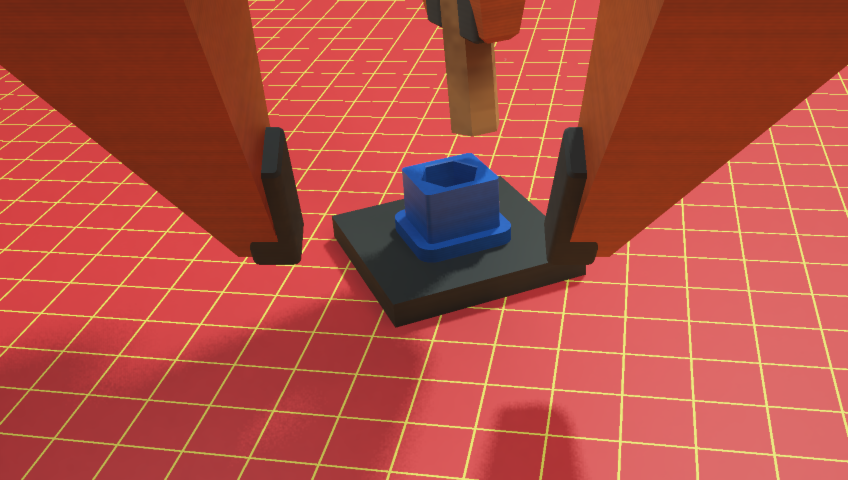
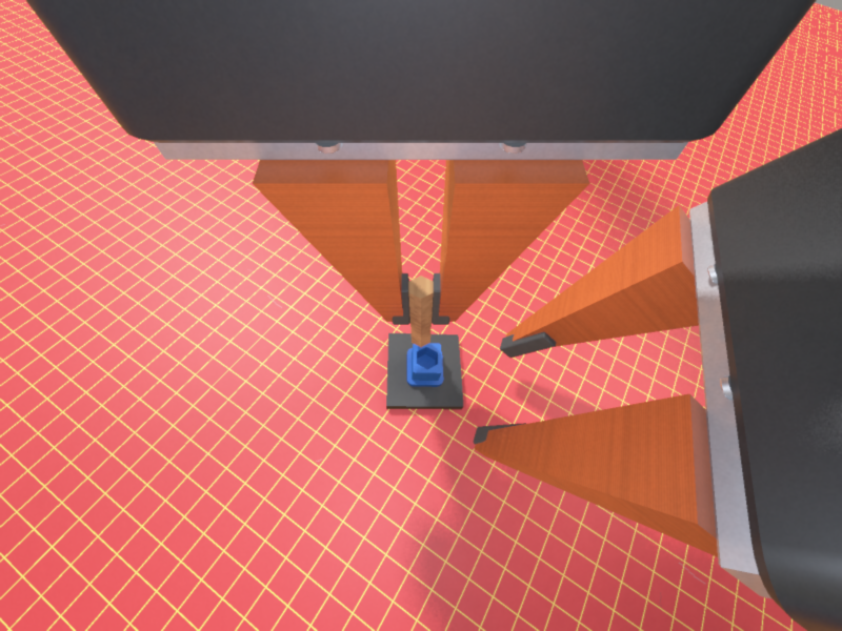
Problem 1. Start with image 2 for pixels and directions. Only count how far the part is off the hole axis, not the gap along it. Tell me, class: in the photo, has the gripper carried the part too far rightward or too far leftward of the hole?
It has carried it too far leftward.
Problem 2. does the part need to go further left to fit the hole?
no
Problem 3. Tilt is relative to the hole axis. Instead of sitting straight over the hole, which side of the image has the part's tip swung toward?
Right
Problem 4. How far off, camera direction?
5.9 mm too far from the camera.
